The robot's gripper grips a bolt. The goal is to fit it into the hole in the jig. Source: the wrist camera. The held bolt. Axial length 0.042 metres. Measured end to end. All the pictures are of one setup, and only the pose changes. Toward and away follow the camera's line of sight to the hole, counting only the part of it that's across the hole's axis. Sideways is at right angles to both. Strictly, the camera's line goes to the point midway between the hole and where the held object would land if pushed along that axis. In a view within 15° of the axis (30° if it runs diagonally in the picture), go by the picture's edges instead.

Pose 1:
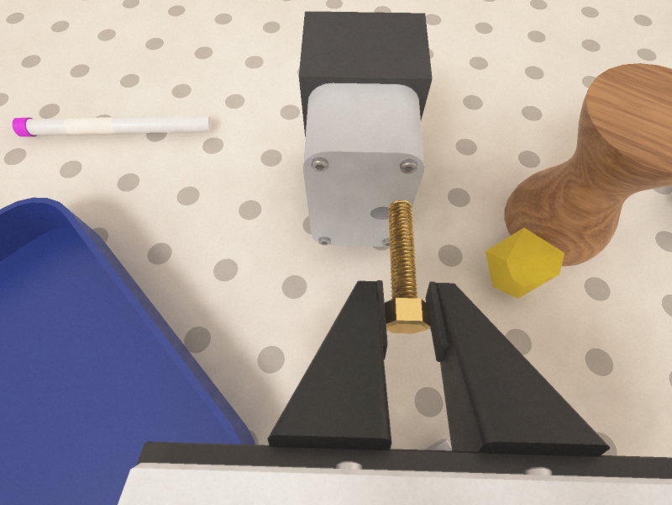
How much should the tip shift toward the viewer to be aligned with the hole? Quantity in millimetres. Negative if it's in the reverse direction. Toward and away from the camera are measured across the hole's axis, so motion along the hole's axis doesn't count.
-15.1

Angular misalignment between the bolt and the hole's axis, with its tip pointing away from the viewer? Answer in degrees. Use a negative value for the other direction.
0

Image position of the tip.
x=399, y=206

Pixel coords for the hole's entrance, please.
x=382, y=213

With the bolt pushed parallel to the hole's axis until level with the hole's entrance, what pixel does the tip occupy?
x=399, y=190

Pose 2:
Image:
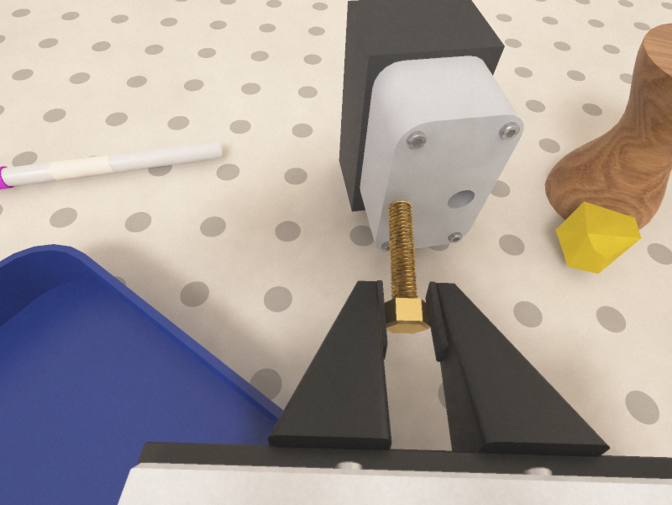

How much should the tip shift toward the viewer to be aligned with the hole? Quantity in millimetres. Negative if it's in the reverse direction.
-11.6

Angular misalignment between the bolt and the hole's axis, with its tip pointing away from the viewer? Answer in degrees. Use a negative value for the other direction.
-2

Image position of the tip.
x=399, y=206

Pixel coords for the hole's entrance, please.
x=460, y=199

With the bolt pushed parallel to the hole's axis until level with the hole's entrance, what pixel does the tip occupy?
x=399, y=203

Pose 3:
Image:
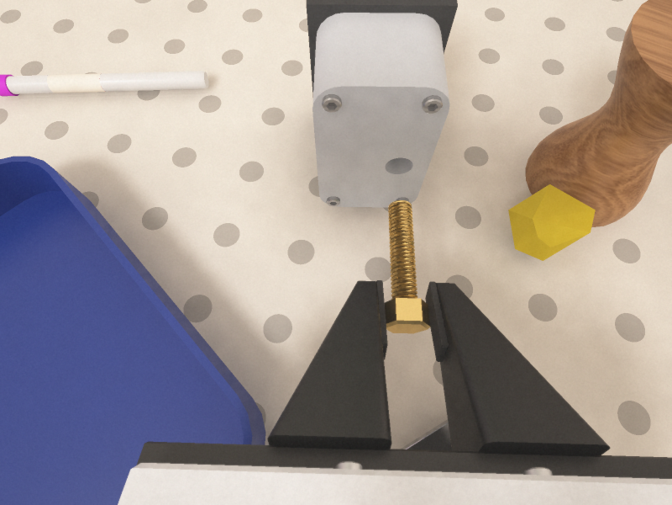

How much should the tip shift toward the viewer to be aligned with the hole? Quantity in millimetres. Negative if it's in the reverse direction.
2.1

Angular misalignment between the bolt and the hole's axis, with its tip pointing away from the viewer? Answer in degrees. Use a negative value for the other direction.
2

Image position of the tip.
x=399, y=206

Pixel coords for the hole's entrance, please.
x=398, y=166

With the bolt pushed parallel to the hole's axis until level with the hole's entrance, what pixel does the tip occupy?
x=398, y=169

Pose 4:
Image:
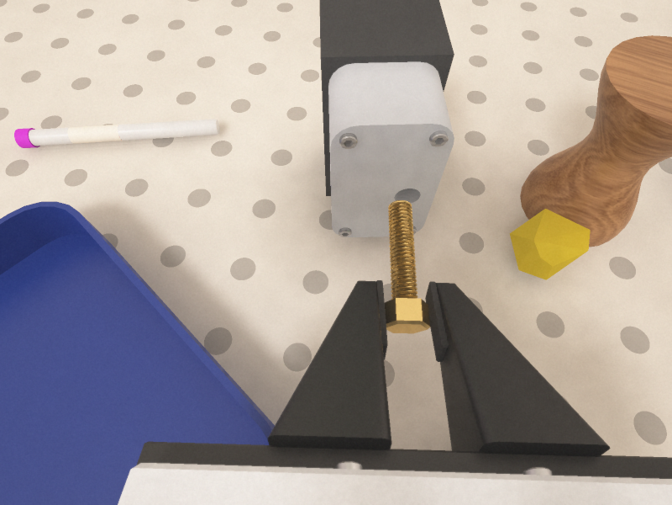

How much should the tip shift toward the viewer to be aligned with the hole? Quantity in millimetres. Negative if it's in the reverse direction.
-11.0

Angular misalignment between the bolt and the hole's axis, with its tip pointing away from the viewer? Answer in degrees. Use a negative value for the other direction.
-3

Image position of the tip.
x=399, y=206

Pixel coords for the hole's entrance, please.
x=407, y=196

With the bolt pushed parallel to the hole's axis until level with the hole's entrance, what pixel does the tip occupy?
x=396, y=179

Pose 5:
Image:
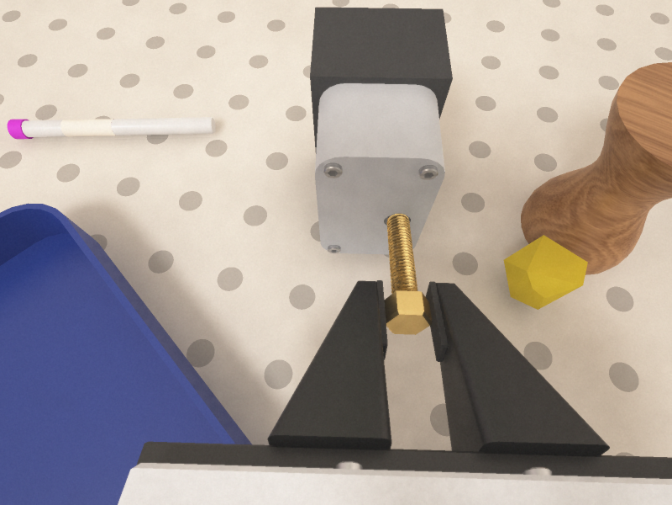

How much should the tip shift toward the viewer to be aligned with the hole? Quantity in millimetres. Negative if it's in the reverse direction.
-2.1

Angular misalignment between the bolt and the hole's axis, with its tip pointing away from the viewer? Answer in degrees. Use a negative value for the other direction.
15

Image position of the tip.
x=398, y=220

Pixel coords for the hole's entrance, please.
x=397, y=221

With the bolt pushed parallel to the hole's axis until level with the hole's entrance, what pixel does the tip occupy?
x=397, y=218

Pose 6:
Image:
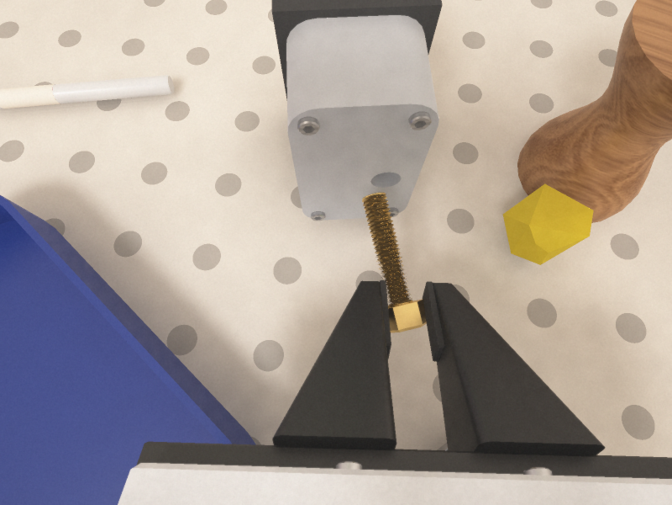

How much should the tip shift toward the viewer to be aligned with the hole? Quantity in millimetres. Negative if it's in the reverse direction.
-1.6

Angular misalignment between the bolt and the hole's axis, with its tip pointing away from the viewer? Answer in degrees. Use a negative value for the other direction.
-14

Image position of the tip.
x=373, y=196

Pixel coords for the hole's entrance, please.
x=385, y=180

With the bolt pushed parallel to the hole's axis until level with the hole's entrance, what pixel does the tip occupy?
x=372, y=179

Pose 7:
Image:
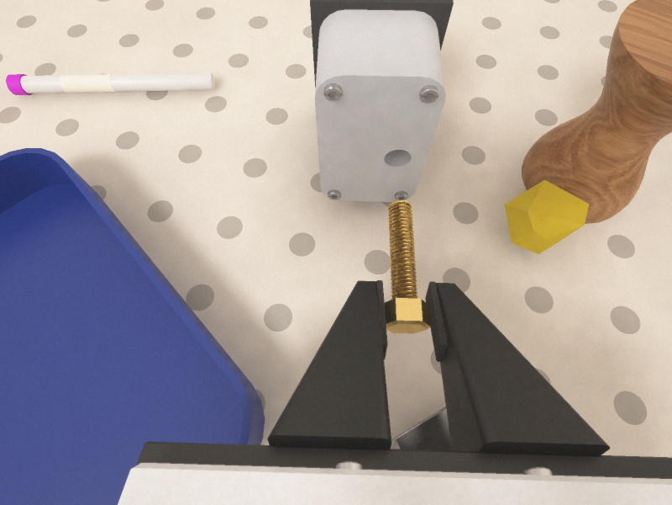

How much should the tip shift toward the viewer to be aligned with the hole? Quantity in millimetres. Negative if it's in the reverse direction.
0.0

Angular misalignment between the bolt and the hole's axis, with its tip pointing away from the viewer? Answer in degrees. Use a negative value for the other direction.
0

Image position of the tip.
x=399, y=206

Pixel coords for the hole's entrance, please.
x=397, y=158

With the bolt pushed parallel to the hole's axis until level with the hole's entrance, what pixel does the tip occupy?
x=397, y=158

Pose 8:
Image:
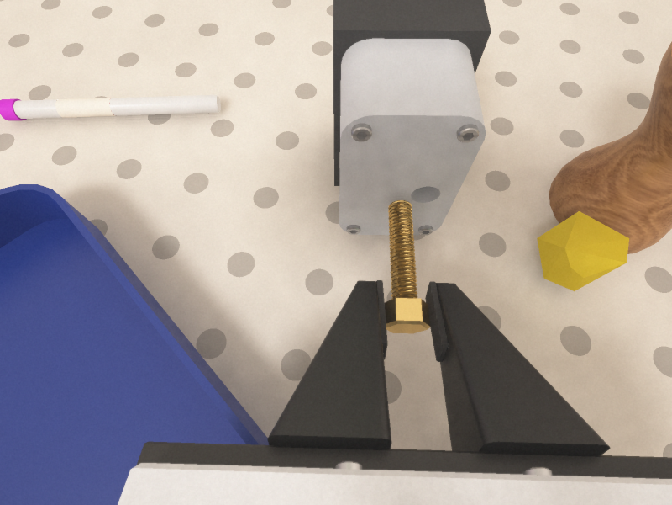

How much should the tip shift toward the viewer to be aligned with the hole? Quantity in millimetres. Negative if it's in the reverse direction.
1.8

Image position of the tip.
x=399, y=206

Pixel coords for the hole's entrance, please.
x=425, y=194

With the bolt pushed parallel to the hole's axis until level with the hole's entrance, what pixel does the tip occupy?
x=399, y=200
